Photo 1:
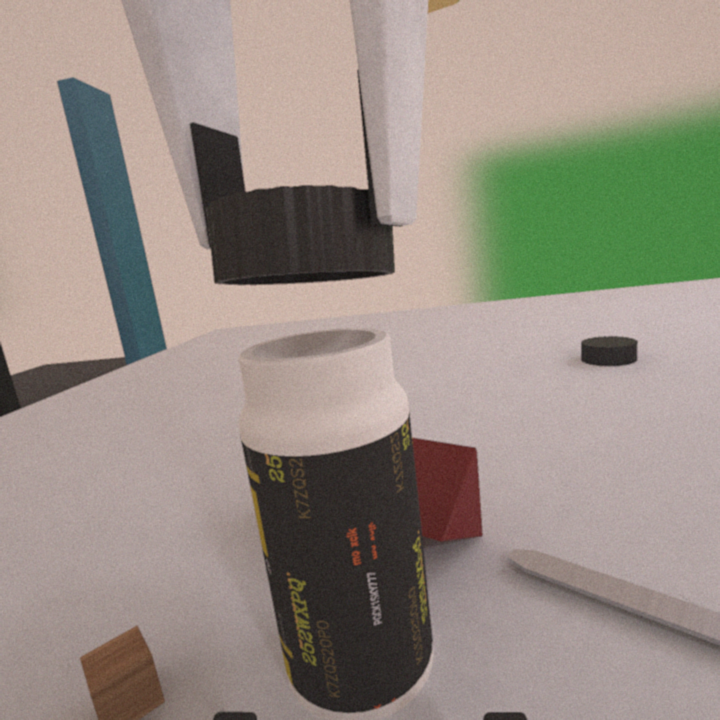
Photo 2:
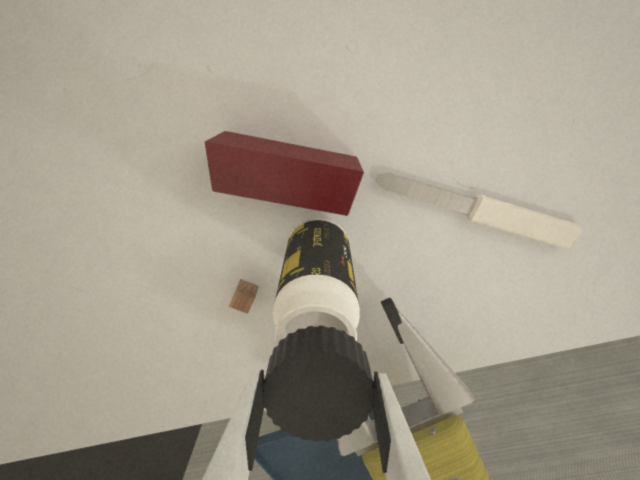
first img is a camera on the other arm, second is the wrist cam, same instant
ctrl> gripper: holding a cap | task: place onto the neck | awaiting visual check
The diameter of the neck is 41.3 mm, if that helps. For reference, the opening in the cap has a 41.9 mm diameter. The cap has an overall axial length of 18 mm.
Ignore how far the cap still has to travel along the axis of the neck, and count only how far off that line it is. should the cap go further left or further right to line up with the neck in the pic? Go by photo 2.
further left

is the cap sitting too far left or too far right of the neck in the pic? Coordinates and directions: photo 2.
too far right

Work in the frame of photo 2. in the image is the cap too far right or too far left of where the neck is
too far right

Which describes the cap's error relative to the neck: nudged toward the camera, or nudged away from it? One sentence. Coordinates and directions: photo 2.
It's nudged away from the camera.

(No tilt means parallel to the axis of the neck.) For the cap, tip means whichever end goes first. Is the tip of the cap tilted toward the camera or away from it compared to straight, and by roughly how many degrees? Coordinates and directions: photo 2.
Away from the camera, 7°
